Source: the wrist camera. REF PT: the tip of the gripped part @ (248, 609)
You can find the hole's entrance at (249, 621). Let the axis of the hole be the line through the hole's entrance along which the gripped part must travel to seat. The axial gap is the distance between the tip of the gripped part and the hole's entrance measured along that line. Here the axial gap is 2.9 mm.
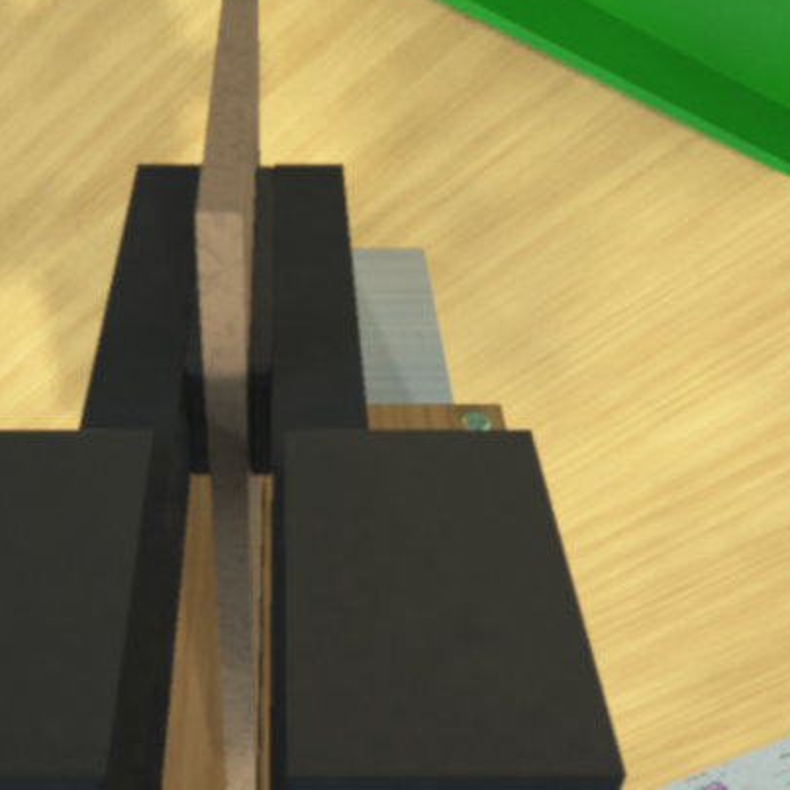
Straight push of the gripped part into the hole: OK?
Yes. It's lined up and straight, so slide it straight in.
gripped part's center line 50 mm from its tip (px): (242, 355)
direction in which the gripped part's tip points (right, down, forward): [0.00, 0.81, 0.58]
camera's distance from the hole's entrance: 15.9 cm
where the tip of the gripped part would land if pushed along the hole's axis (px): (249, 620)
